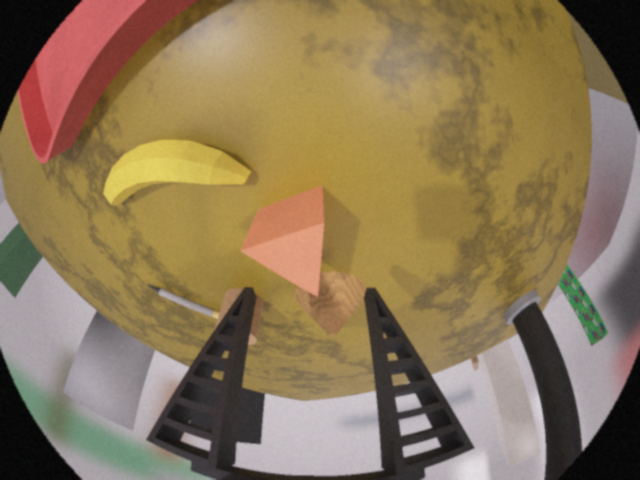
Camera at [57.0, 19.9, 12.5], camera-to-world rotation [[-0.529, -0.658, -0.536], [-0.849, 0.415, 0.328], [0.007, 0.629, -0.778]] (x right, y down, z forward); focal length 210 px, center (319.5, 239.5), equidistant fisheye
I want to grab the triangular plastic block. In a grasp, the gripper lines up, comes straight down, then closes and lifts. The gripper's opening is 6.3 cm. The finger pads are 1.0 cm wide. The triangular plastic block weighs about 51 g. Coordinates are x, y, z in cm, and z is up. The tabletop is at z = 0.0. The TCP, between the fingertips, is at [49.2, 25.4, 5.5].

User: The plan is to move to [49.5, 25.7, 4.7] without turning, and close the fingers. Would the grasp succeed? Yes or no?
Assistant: No

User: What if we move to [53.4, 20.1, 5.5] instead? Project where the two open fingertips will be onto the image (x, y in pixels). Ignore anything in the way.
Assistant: [278, 186] and [437, 191]

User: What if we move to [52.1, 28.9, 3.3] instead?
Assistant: [199, 257] and [287, 258]

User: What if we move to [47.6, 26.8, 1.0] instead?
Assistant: [268, 263] and [348, 263]

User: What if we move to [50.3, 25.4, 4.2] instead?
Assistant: [246, 264] and [354, 265]
